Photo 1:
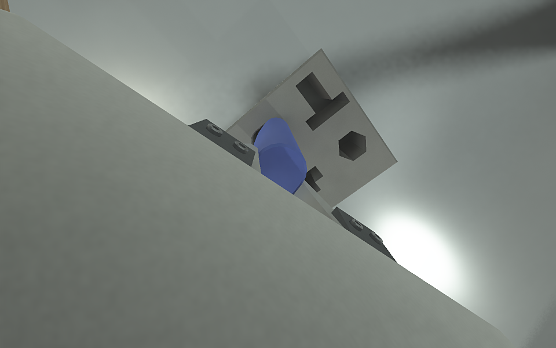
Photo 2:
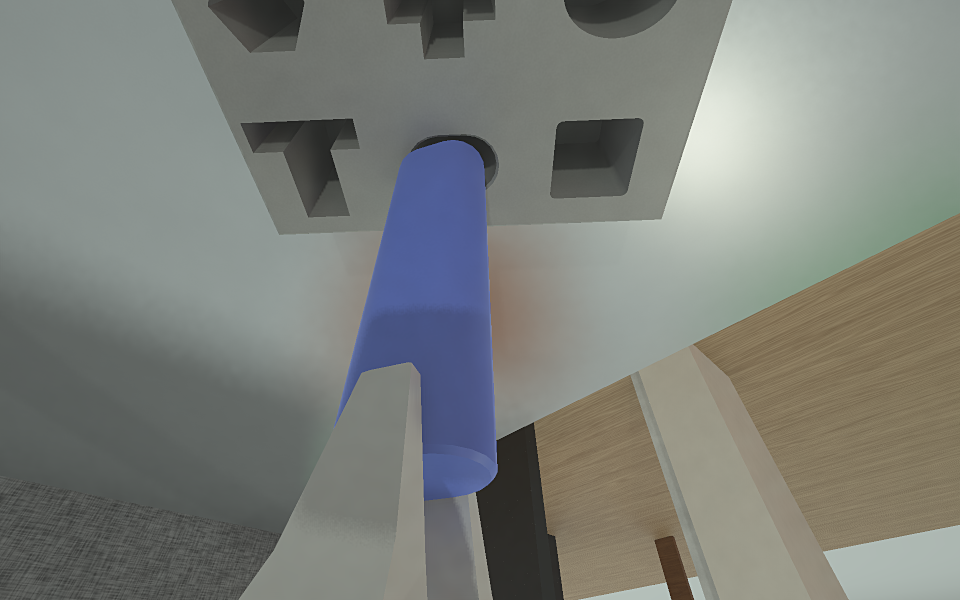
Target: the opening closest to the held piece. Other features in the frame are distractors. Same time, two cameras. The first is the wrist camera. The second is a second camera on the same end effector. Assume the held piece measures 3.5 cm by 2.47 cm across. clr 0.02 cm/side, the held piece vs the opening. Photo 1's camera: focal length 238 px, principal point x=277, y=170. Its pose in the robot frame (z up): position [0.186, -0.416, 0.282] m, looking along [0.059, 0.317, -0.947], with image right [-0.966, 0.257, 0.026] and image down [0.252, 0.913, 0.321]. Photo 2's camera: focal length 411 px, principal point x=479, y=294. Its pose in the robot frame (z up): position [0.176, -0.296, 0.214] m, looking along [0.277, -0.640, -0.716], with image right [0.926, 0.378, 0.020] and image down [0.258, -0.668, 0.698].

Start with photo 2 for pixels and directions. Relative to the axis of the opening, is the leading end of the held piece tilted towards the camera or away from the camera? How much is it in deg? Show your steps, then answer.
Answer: If it were straight, the held piece would be seen about 28° from end-on
It's seen about 29° from end-on
Its rear end leans 29 - 28 = 1° away from the camera, so its leading end points towards the camera
Answer: Towards, 1°
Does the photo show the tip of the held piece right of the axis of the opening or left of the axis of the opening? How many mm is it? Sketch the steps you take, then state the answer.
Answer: Leading end at x=441, y=171, opening at x=453, y=167
Gap along the axis ≈ 3.0 mm
Pushed straight in, it lands at x=442, y=168
Its miss has a component of 11.4 px left
Scale that way ≈ 2.44 px/mm
Offset = 11.4 / 2.44 = 4.7 mm
Answer: Left, 4.7 mm
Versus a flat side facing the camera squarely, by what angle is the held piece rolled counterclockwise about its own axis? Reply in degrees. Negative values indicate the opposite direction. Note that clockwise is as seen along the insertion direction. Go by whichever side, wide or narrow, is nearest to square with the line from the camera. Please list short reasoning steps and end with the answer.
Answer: Across its leading end, its midline runs from x=405, y=182 to x=479, y=160
Square to the camera, that would run from x=401, y=166 to x=480, y=177
So it's rolled about 26° counterclockwise
Answer: 26
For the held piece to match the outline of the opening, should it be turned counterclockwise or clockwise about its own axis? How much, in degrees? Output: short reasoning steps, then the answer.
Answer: Across its leading end, its midline runs from x=405, y=182 to x=479, y=160
Matched to the opening, that would run from x=402, y=173 to x=481, y=170
So it's rolled about 15° counterclockwise
Answer: Clockwise, 15°
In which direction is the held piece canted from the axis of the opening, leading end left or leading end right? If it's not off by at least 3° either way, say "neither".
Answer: neither
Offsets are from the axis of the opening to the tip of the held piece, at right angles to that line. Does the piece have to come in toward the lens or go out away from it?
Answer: in
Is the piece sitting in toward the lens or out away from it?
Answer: out
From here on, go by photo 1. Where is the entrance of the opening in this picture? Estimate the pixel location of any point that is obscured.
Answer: x=269, y=138
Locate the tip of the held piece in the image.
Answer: x=272, y=135
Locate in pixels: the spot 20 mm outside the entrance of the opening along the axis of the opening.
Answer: x=268, y=142
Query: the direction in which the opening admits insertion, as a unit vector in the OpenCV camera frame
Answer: [-0.03, -0.32, 0.95]
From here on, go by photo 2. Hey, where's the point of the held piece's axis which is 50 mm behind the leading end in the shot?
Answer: x=433, y=249
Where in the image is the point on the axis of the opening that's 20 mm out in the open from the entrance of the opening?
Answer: x=452, y=192
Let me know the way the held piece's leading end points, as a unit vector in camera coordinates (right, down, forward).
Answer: [-0.01, -0.71, 0.70]
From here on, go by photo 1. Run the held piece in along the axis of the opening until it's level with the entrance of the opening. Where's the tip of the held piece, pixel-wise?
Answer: x=272, y=134
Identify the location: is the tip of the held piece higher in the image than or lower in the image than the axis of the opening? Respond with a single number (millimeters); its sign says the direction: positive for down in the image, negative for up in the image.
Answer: -3.2
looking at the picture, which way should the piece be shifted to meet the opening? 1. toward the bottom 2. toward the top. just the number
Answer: 1
